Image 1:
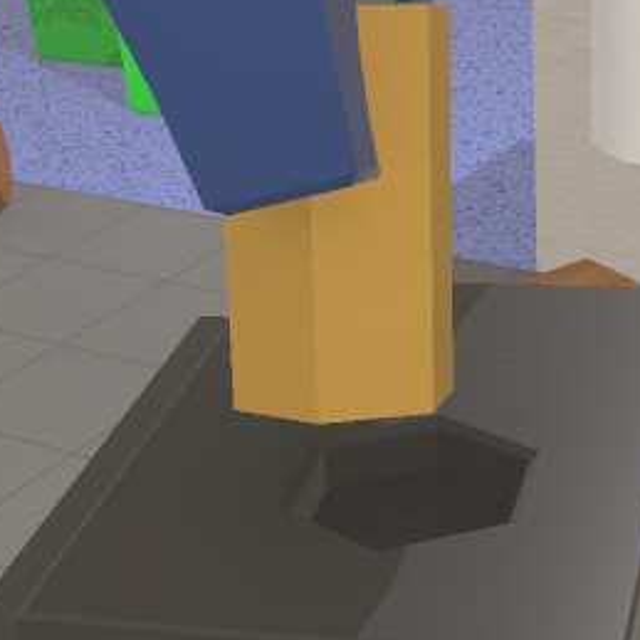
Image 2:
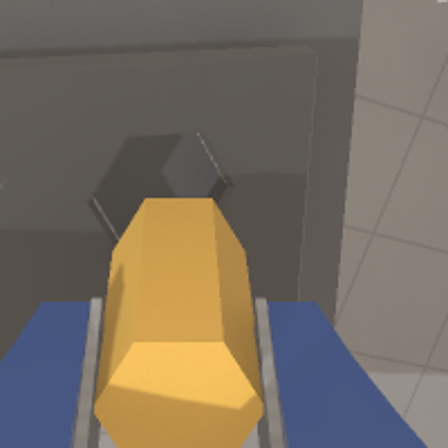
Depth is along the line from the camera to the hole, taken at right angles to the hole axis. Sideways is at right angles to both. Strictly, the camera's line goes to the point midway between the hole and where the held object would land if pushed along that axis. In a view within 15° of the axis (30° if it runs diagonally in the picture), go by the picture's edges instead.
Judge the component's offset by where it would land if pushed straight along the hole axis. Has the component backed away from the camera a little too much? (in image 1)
Yes
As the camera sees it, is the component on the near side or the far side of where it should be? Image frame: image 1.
the far side
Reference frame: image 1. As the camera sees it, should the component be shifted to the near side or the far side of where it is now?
the near side
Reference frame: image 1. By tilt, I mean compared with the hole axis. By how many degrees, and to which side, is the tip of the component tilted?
3° to the left
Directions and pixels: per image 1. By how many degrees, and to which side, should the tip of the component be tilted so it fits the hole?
3° to the right
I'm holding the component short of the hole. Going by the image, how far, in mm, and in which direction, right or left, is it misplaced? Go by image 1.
4.8 mm, left
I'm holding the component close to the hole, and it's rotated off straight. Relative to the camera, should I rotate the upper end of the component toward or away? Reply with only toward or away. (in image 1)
toward
